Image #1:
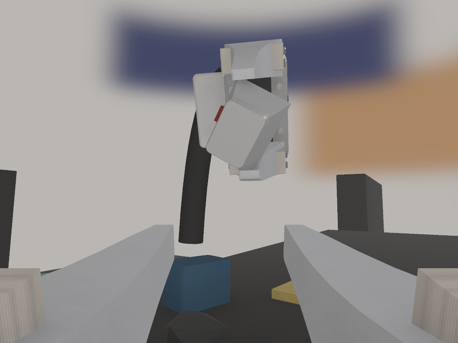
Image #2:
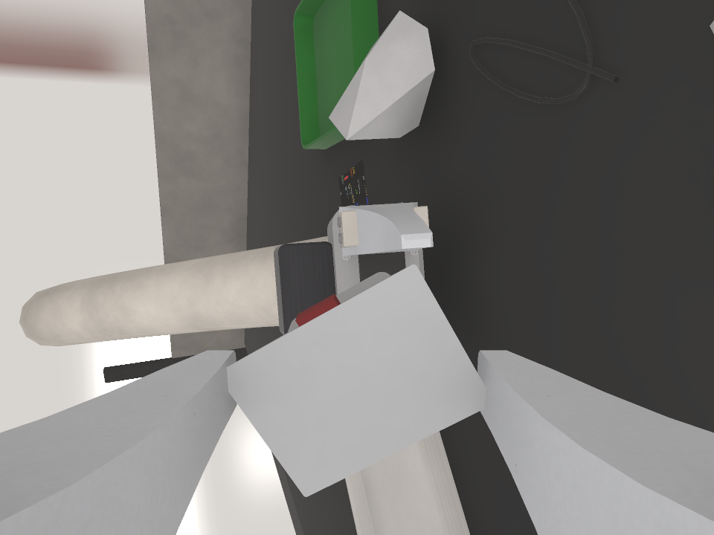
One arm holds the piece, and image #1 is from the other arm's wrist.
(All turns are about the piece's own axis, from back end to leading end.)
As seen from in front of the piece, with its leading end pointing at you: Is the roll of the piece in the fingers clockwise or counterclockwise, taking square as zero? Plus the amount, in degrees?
Clockwise, 30°
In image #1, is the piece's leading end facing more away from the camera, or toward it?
Toward
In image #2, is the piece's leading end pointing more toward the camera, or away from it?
Away
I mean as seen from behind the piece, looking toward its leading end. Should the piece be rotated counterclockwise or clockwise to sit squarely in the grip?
Clockwise
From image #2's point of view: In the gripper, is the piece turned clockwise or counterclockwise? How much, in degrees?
Counterclockwise, 30°
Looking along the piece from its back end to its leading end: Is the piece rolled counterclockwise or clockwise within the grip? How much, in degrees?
Counterclockwise, 30°
